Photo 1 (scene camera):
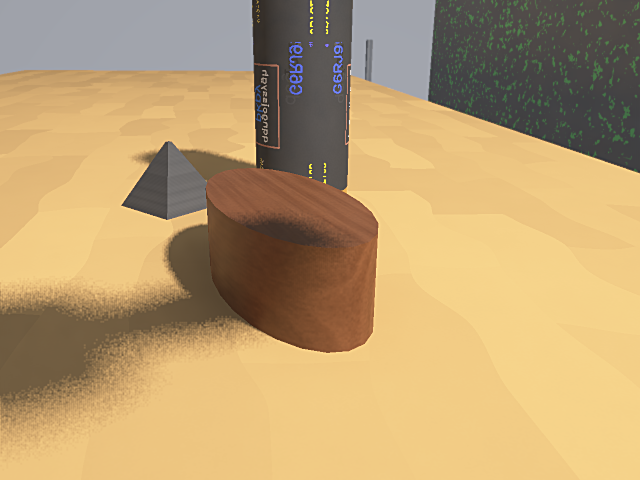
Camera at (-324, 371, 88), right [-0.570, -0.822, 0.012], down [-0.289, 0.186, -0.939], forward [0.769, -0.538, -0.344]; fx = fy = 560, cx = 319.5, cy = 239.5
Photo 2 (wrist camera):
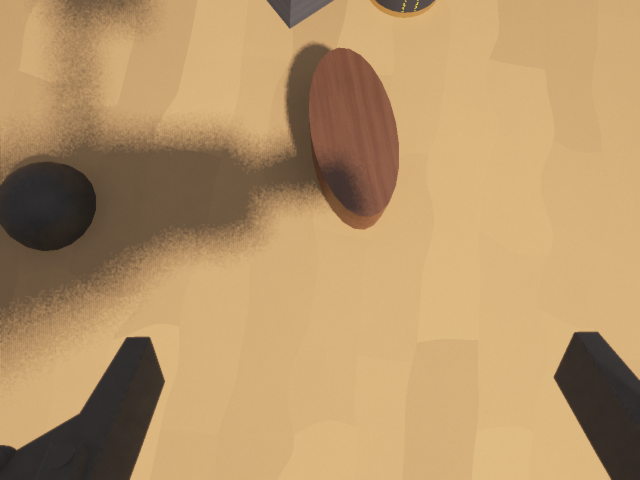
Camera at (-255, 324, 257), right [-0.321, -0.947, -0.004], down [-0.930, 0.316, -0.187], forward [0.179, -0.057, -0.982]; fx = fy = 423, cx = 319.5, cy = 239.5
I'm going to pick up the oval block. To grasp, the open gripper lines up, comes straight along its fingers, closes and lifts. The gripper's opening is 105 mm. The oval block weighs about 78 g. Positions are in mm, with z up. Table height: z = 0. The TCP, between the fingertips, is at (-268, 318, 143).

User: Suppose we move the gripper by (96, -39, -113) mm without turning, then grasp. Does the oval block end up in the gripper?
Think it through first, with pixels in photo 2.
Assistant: Open fingertips: (257, 154) and (442, 152)
Their height above the table: 30 mm
Way in: clear.
The fingers overlap it by 13 mm from their tips.
Width at the pads: 47 mm
Once gripped, the pads press on it about 10° from head-on.
Weight: about 78 g
Center of mass: (351, 141)
The pads can hold that.
Answer: Yes

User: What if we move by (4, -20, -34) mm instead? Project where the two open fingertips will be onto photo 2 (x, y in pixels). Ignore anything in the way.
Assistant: (250, 319) and (557, 316)

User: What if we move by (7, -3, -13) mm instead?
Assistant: (178, 330) and (537, 325)
